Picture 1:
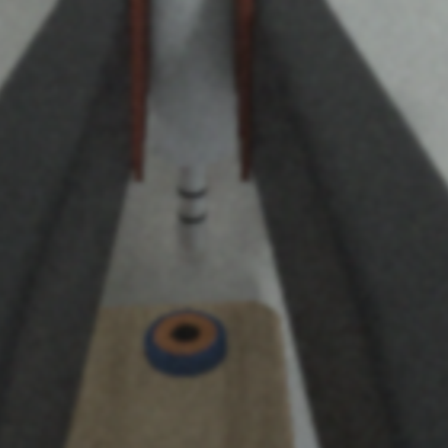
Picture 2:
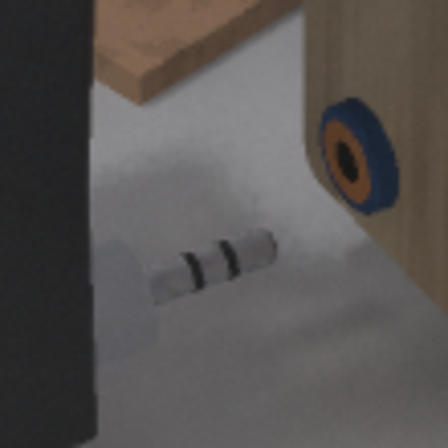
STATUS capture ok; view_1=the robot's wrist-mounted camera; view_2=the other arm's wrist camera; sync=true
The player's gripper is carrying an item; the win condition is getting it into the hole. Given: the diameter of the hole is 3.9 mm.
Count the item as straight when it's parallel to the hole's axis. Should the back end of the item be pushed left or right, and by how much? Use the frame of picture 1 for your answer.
Left, 3°
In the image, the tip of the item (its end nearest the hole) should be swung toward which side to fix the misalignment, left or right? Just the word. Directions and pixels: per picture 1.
right
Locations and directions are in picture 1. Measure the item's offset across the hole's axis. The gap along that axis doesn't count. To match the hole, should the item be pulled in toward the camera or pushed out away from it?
Pulled in
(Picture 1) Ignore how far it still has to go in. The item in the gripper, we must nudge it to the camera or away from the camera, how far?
To the camera, 7 mm.
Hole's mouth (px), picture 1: (185, 333)
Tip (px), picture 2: (271, 244)
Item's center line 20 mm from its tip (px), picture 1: (191, 101)
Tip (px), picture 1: (191, 246)
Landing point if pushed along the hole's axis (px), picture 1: (194, 297)
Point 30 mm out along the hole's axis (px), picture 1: (171, 109)
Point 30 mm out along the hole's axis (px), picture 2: (53, 276)
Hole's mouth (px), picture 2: (347, 161)
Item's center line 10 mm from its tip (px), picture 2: (172, 279)
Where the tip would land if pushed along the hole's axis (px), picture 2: (340, 216)
